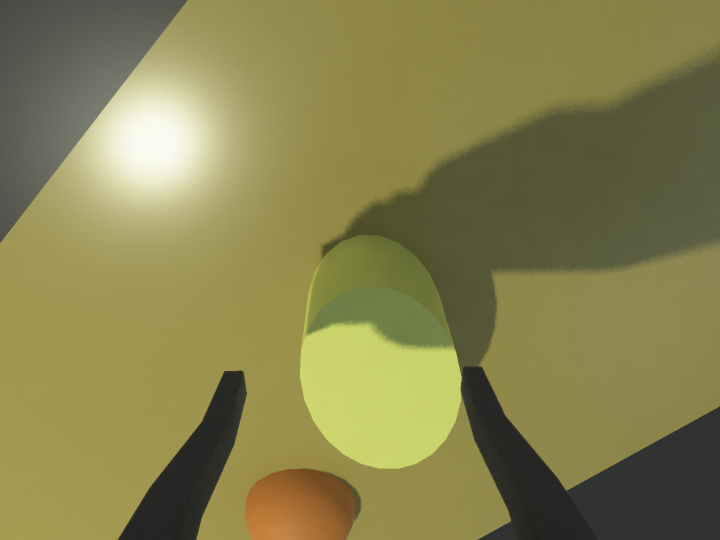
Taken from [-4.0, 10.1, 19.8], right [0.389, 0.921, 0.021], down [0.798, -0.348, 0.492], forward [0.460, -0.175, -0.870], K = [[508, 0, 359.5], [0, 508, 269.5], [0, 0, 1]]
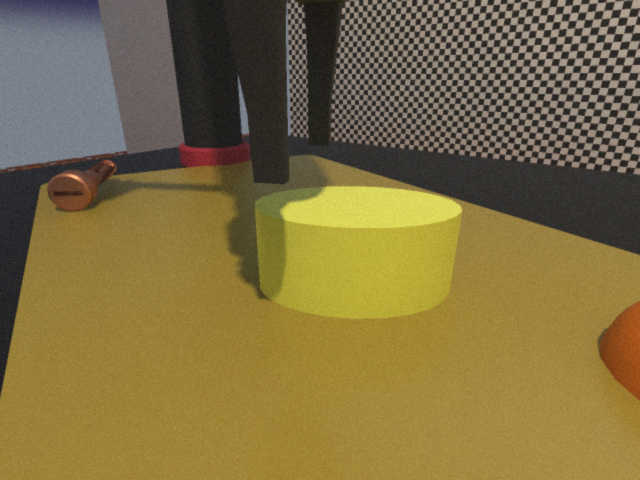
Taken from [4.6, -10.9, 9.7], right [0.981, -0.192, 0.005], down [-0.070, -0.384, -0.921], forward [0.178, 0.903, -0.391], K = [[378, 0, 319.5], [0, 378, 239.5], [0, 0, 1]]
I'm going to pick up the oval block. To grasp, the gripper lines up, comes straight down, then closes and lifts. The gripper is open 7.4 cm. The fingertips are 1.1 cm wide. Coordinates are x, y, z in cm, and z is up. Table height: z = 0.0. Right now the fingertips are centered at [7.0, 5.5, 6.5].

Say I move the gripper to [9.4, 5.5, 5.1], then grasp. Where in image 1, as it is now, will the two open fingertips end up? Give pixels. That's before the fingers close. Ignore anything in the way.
[282, 401] and [472, 397]

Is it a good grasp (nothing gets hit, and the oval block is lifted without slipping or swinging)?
No
